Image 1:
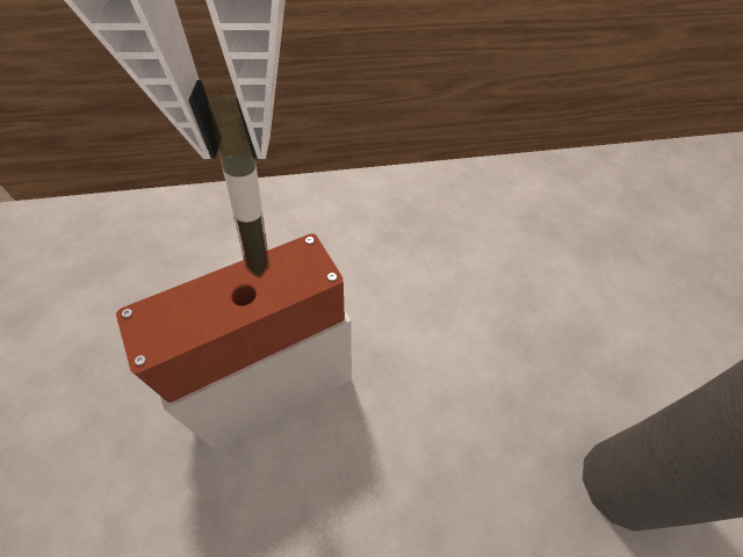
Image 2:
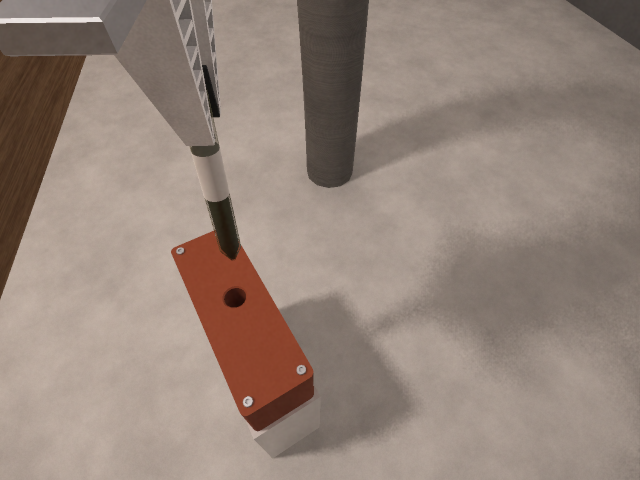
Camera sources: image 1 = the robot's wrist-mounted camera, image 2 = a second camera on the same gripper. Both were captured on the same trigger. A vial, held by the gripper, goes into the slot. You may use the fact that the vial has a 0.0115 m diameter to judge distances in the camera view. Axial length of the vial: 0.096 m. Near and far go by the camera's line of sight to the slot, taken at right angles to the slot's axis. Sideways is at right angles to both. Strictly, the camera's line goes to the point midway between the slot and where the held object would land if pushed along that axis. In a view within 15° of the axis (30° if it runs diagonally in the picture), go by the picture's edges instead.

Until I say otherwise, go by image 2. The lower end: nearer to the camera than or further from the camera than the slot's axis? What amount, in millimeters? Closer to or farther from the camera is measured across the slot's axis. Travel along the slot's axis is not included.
11.2 mm further
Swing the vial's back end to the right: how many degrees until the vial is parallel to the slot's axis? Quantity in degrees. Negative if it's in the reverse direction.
-3.0
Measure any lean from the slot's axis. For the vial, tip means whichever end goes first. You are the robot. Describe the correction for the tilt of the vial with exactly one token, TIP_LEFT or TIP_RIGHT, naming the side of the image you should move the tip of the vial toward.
TIP_RIGHT
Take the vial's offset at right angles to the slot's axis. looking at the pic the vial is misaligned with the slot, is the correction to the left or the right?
to the left
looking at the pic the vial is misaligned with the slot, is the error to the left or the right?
to the right
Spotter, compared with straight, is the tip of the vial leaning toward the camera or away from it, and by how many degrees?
Toward the camera, 4.3°
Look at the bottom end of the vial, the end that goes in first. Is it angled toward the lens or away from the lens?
toward
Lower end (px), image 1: (259, 275)
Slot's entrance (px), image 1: (243, 294)
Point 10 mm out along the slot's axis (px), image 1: (239, 284)
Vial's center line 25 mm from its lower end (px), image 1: (254, 245)
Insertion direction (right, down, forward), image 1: [-0.03, 0.56, 0.83]
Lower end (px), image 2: (233, 258)
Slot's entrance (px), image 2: (234, 296)
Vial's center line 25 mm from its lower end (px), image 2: (225, 227)
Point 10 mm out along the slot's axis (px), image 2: (231, 288)
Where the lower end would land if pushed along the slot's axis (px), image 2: (239, 277)
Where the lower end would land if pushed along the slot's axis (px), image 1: (266, 297)
